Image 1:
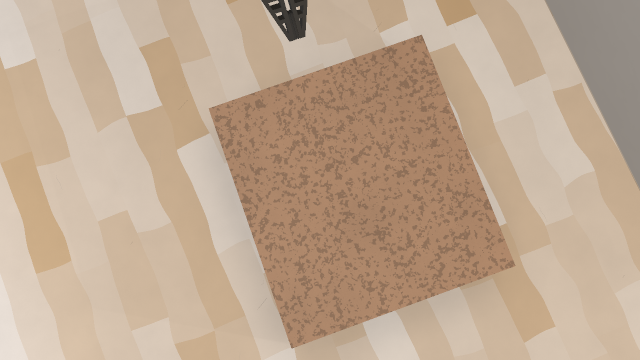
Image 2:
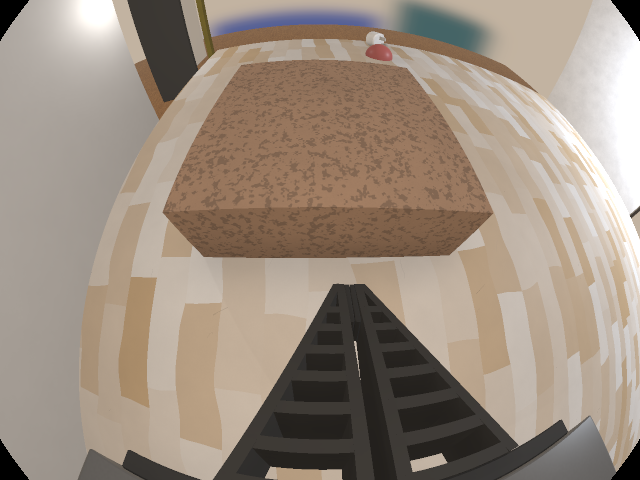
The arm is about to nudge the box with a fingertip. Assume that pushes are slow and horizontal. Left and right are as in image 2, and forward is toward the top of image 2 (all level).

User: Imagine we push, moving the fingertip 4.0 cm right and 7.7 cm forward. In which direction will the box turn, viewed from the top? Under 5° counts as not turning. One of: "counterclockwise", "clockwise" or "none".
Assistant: counterclockwise
